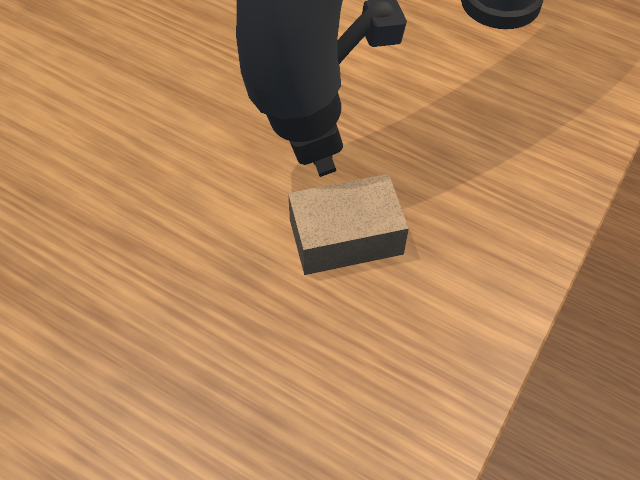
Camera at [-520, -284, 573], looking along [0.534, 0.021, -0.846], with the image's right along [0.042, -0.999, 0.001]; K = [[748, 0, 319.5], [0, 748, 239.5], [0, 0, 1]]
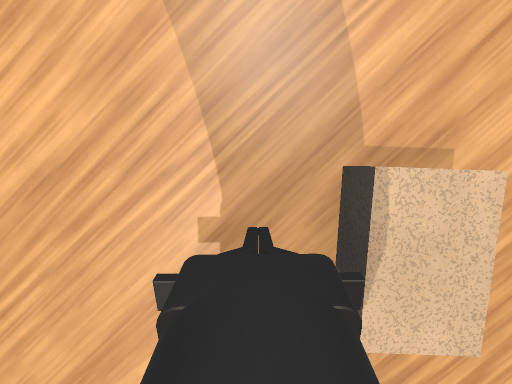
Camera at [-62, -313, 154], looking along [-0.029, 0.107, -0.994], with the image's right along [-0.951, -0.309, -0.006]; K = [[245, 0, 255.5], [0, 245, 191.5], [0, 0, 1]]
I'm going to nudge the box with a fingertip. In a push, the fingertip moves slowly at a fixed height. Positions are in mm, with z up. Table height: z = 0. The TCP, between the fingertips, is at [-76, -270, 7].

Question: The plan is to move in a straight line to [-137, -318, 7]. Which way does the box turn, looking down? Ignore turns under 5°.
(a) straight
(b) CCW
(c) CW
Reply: c

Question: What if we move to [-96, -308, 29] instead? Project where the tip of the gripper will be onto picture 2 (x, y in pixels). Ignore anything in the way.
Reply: [317, 195]
